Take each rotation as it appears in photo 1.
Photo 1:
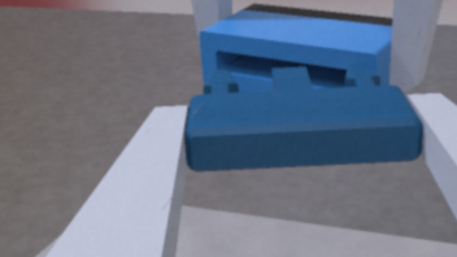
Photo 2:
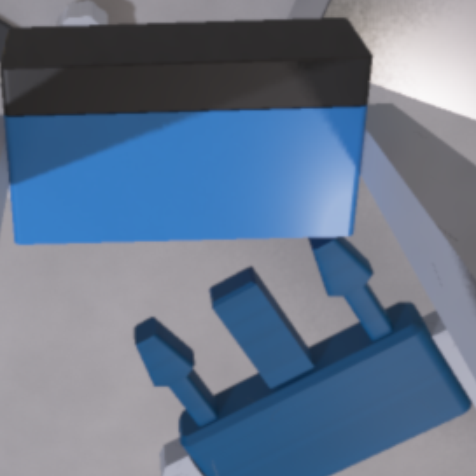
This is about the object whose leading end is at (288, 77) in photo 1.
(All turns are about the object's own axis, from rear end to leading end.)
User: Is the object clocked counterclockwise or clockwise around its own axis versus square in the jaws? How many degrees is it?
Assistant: 0°

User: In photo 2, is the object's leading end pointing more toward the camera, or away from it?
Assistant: toward
